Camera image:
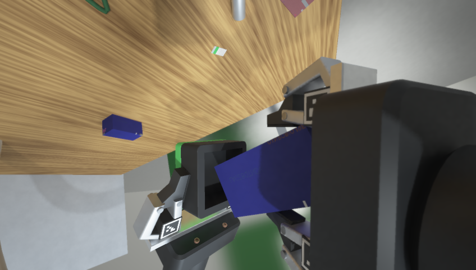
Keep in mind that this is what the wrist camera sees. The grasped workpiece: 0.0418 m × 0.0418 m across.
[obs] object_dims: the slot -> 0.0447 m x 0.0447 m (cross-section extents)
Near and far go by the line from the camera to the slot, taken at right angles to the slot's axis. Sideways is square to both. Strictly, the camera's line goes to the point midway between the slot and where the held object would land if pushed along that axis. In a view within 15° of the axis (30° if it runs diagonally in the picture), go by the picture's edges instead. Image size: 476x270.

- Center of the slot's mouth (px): [225, 175]
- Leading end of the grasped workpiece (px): [240, 182]
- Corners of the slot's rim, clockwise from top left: [204, 152], [242, 147], [242, 194], [204, 209]
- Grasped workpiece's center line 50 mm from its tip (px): [289, 166]
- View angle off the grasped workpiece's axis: 45 deg
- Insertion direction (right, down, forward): [-0.74, -0.03, 0.67]
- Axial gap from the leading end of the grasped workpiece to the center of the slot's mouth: 9.6 mm
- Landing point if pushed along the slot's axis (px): [232, 179]

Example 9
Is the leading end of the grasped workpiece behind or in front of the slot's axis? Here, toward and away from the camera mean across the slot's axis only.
Behind

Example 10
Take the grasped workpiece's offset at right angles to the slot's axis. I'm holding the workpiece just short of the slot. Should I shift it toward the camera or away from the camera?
I should shift it toward the camera.

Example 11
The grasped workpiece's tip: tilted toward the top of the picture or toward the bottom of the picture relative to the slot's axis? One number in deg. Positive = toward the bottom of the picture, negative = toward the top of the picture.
22

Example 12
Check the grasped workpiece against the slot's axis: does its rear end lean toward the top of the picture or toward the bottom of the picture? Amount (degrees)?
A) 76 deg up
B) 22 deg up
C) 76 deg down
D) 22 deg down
B

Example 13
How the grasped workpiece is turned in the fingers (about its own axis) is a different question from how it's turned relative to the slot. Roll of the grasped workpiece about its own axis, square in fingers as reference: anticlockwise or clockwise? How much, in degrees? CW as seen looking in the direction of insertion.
Anticlockwise, 8 deg

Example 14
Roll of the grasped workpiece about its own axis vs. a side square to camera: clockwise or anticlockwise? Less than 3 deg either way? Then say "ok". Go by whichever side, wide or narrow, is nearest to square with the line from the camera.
Anticlockwise

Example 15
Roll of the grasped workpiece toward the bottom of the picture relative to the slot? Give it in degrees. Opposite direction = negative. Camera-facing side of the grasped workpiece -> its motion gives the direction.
8

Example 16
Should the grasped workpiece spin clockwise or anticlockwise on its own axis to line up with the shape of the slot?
Clockwise

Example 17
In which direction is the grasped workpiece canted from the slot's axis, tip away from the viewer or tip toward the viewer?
Away

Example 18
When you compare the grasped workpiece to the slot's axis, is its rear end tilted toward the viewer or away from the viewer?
Toward
